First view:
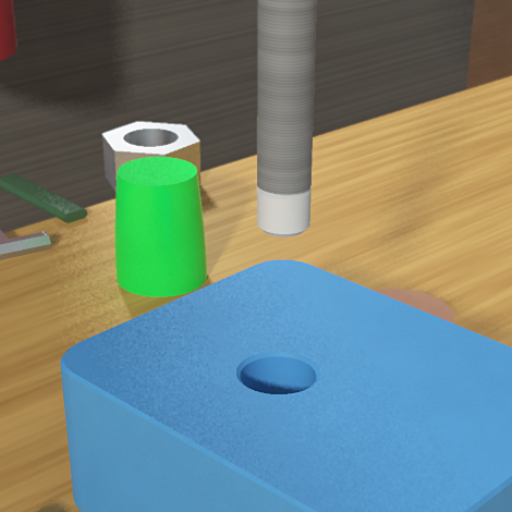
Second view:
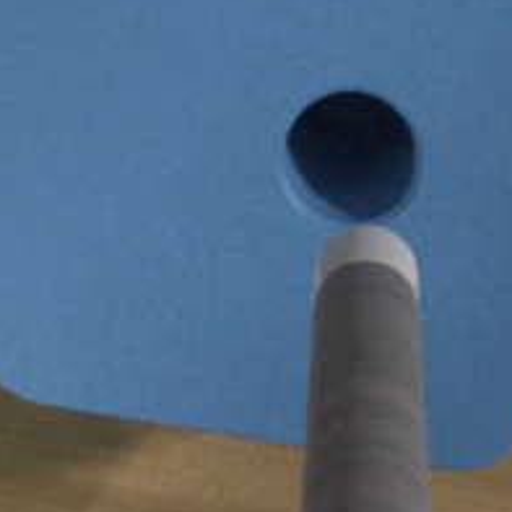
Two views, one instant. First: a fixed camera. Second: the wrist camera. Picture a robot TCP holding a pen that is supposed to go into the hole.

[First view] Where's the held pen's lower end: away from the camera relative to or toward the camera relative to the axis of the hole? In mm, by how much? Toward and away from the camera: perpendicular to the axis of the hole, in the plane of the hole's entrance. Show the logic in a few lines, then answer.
The first view: leading end at x=283, y=228, hole at x=278, y=372
The second view: leading end at x=365, y=270, hole at x=350, y=161
Let g be the gap along the axis, d the offset away from the first view's camera, and s the offset to the right in the first view
s ≈ 0.6 mm
In the first view it looks 28.4 mm out along the axis: 0.86 g + 0.51 d = 28.4
In the second view it looks 1.8 mm across the axis (right is positive): -0.84 d - 0.55 s = 1.8
Solving: g = 34.5 mm, d = -2.5 mm
So: Toward, 2.5 mm
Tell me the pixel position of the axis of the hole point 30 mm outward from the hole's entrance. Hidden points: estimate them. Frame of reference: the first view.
x=280, y=243
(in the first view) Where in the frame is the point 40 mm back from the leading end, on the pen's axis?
x=286, y=21
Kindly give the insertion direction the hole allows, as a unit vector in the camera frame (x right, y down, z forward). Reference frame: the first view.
[-0.03, 0.85, 0.52]
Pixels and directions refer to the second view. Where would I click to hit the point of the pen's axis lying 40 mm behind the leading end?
x=365, y=480
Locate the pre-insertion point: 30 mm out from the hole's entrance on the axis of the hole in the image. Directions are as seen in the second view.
x=348, y=268
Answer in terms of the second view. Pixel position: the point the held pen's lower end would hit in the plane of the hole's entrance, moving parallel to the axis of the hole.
x=365, y=146
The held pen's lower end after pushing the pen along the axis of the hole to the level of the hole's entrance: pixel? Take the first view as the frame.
x=281, y=378
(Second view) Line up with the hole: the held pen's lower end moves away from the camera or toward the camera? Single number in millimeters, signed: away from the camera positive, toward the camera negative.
1.9
